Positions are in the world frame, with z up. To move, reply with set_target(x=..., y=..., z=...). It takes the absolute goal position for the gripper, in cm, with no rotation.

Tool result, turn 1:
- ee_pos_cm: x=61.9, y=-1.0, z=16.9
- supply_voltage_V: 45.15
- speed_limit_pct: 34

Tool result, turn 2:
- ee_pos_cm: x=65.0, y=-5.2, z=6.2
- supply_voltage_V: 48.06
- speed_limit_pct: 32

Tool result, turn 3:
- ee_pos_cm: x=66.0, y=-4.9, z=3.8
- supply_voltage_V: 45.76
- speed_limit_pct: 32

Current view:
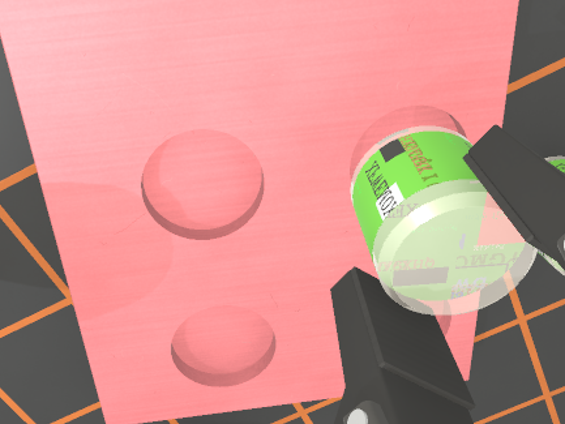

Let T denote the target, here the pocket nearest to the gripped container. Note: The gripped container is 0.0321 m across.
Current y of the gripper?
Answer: -4.9

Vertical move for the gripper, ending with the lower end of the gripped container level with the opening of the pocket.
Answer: set_target(x=66.0, y=-4.9, z=0.8)

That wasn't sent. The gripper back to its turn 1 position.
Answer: set_target(x=61.9, y=-1.0, z=16.9)
